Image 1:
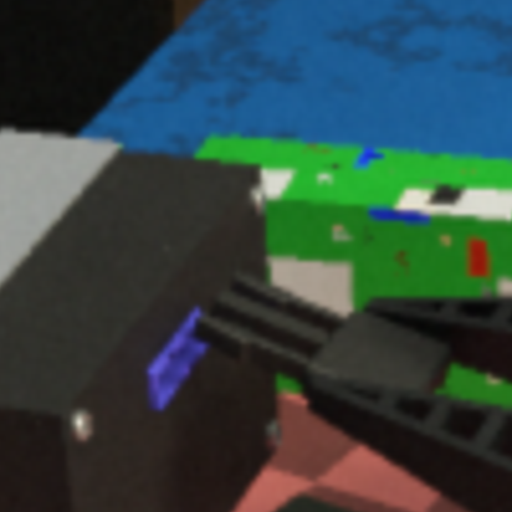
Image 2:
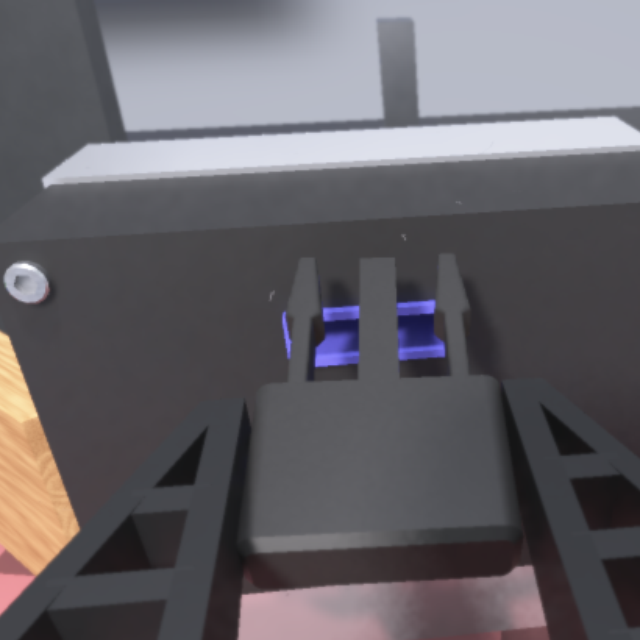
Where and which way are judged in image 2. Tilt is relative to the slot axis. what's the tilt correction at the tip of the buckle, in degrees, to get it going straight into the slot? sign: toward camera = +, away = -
-16°

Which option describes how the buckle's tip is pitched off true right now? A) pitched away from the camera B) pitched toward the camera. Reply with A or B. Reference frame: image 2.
B

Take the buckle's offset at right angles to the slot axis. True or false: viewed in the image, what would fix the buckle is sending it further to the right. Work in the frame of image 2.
False

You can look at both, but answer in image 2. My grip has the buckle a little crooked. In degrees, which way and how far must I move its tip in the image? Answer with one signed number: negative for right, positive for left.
3°

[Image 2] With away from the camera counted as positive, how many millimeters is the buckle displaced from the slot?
-12.6 mm
